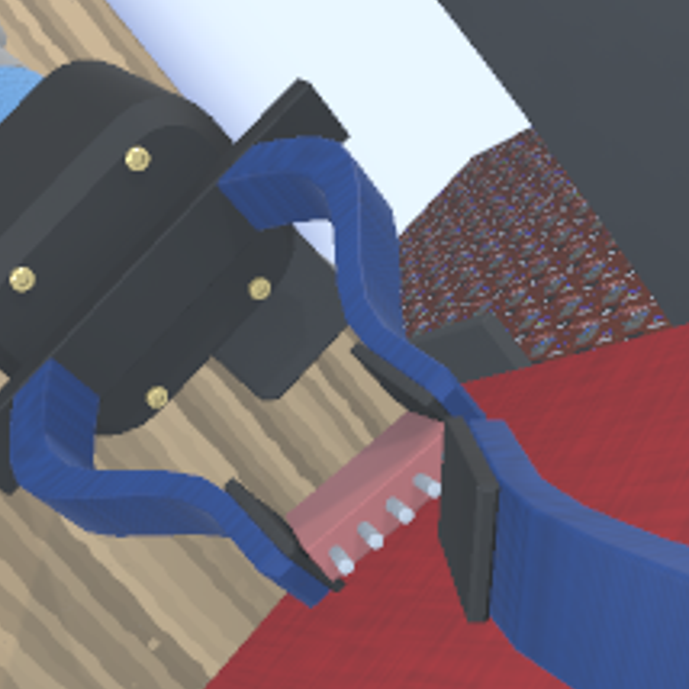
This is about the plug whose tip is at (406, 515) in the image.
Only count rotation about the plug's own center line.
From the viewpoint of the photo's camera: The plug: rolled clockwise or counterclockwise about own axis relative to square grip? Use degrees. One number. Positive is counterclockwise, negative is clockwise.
-7
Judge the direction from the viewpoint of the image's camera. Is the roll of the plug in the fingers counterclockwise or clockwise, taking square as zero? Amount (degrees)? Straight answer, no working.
7° clockwise
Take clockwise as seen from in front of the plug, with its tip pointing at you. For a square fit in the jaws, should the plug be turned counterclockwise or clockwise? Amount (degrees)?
7° counterclockwise
